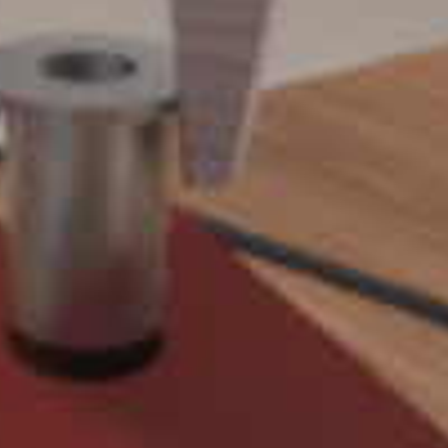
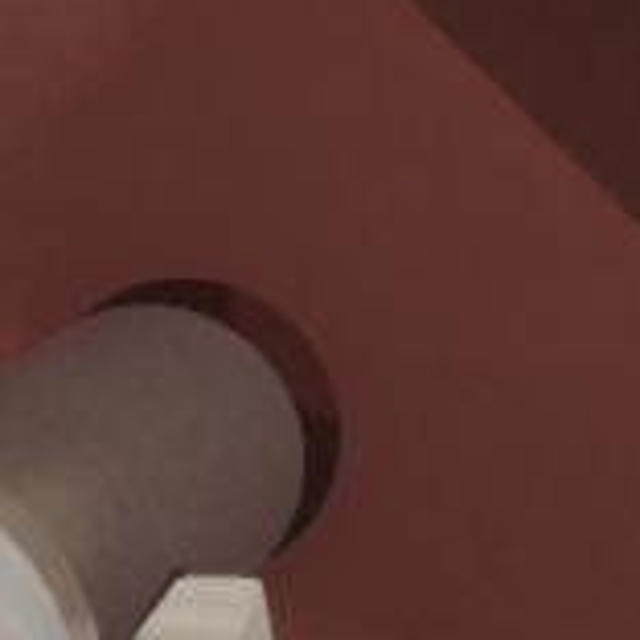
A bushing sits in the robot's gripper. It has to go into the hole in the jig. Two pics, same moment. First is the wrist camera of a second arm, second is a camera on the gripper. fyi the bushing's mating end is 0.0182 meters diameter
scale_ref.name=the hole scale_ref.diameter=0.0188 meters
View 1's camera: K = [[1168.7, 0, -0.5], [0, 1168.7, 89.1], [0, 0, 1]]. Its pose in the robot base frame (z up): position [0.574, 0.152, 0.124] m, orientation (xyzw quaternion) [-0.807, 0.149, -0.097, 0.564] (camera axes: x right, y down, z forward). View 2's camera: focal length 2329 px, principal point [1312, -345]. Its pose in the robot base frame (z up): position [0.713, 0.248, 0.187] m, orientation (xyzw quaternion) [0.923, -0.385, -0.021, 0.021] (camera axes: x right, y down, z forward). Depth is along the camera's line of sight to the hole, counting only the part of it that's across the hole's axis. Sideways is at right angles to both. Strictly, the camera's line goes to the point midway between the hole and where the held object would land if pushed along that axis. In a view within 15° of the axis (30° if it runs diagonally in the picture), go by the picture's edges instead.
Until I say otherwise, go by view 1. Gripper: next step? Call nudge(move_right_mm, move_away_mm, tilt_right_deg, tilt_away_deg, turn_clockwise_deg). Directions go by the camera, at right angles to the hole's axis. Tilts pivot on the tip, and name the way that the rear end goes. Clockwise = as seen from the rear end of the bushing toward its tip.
nudge(0.0, 0.0, 0, 0, 0)
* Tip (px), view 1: [84, 305]
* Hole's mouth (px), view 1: [84, 336]
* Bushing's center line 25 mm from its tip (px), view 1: [87, 105]
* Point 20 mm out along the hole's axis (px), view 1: [86, 181]
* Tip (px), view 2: [151, 456]
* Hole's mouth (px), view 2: [188, 429]
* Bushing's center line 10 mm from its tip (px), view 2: [56, 528]
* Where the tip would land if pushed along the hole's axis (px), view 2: [187, 428]
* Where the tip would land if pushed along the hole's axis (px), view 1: [84, 336]
